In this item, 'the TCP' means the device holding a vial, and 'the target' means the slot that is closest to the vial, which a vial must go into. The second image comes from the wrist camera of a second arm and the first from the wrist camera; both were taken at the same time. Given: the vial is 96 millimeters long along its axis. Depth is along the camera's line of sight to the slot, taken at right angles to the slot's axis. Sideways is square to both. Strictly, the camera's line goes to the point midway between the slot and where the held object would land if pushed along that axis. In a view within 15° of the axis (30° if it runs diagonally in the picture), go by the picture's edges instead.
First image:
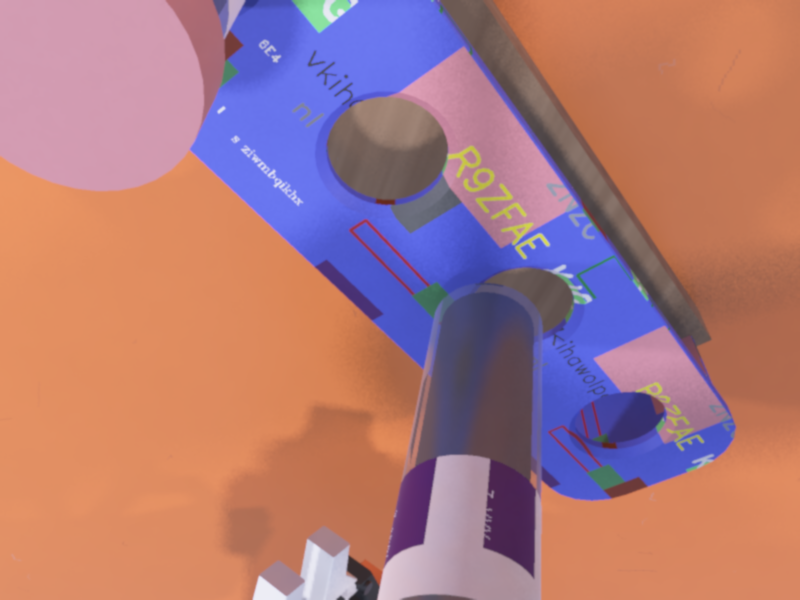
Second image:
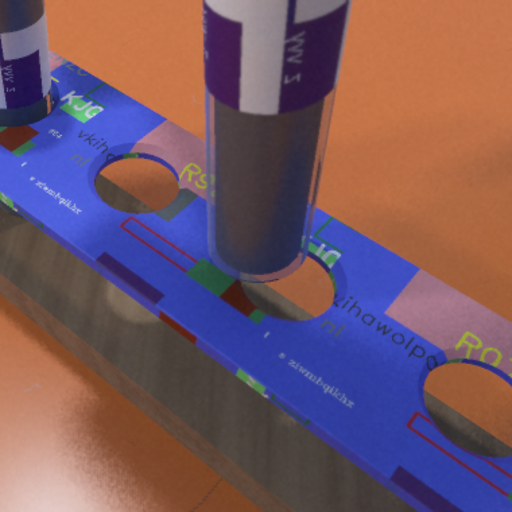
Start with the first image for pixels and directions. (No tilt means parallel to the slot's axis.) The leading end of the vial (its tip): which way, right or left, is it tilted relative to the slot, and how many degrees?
Right, 7°
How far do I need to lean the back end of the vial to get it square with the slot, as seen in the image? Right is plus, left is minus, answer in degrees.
7°
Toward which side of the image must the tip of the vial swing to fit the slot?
Left
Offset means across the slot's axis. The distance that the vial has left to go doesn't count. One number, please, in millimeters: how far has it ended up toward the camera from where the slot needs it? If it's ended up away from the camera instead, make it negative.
+6 mm
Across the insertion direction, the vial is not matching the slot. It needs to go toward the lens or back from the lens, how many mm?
Back from the lens, 6 mm.
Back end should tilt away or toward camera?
away
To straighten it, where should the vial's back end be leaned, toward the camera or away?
It should be leaned away from the camera.
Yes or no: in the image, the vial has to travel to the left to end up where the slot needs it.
No
